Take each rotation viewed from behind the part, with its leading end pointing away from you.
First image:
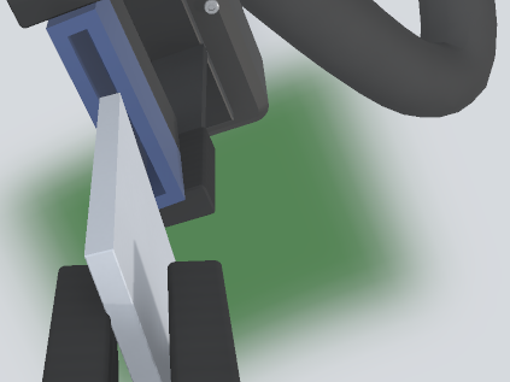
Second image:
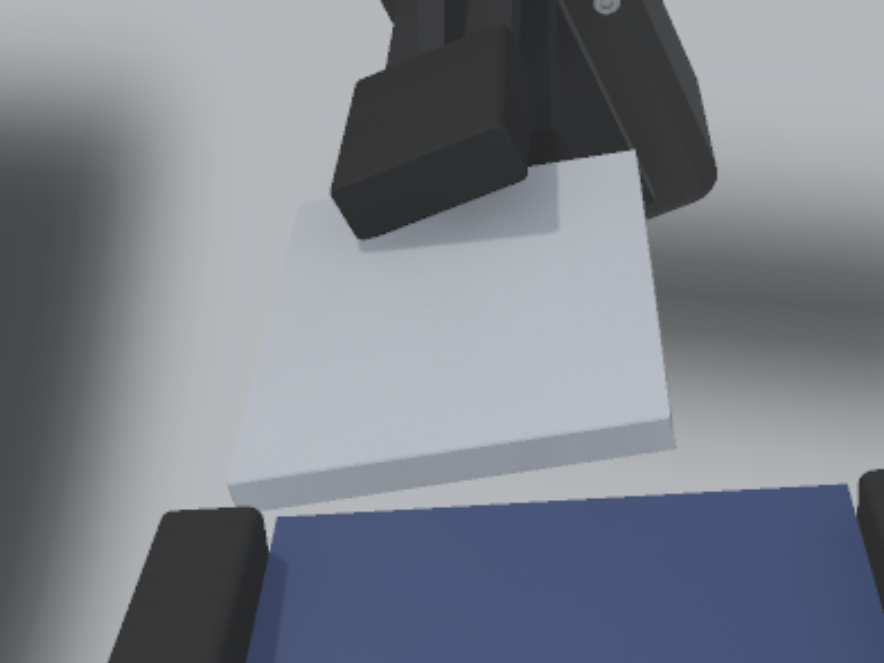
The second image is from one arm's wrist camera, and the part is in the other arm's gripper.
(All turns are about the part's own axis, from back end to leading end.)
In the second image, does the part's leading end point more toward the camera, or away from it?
Toward

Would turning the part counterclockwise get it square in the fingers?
No
